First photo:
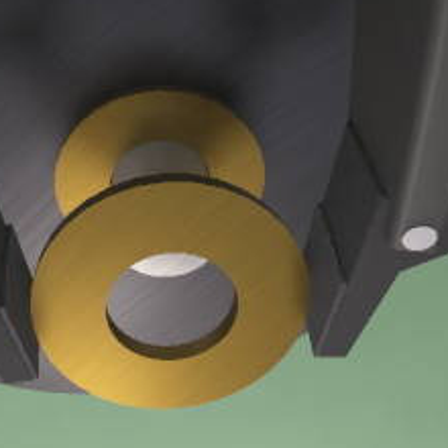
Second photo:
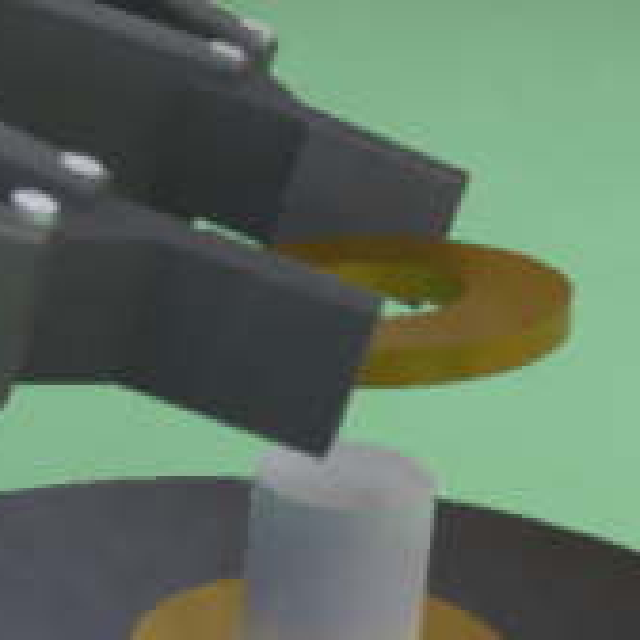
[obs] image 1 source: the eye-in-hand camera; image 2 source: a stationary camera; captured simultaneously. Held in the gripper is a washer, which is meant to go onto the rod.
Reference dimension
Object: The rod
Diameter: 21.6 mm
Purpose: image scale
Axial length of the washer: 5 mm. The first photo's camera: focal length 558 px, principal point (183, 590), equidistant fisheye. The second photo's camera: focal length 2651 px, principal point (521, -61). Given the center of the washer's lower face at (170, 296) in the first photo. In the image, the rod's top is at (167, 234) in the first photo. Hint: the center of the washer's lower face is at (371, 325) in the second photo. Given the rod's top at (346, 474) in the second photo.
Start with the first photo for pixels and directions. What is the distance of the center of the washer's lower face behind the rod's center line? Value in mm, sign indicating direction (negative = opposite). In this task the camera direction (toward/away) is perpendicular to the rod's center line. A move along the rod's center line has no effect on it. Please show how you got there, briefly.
The first photo: leading end at (170, 296), rod at (167, 234)
The second photo: leading end at (371, 325), rod at (346, 474)
Let g be the gap along the axis, d the offset away from the first photo's camera, and s the offset to the right in the first photo
s ≈ -0.8 mm
In the first photo it looks 11.2 mm out along the axis: 0.53 g + 0.85 d + 0.01 s = 11.2
In the second photo it looks 17.2 mm out along the axis: 0.92 g - 0.05 d + 0.38 s = 17.2
Solving: g = 19.1 mm, d = 1.3 mm
Final answer: 1.3
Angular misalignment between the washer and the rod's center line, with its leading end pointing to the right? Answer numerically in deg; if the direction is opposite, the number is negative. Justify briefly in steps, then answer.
Leading end at (170, 296)
10 mm back along its center line: (175, 328)
If it were straight, that would be at (174, 333)
The difference has a component of 1.5 px to the right
At about 6.23 px/mm, that's 1.5 / 6.23 = 0.2 mm
Its rear end leans asin(0.2 / 10) = 1° that way, so its leading end points to the left
Final answer: -1
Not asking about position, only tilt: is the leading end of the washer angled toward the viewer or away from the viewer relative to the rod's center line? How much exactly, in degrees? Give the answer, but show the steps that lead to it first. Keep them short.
If it were straight, the washer would be seen about 39° from end-on
It's seen about 32° from end-on
Its rear end leans 39 - 32 = 7° toward the viewer, so its leading end points away from the viewer
Final answer: away, 7 degrees
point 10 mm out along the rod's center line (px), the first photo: (170, 261)
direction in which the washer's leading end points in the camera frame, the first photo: [-0.10, -0.88, 0.46]
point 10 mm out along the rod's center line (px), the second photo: (354, 395)
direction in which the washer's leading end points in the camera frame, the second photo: [-0.01, 0.99, 0.15]
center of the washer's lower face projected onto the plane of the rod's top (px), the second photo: (355, 478)
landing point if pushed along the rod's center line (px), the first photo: (163, 239)
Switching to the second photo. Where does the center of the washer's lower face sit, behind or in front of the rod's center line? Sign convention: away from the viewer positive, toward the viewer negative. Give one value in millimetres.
-1.0
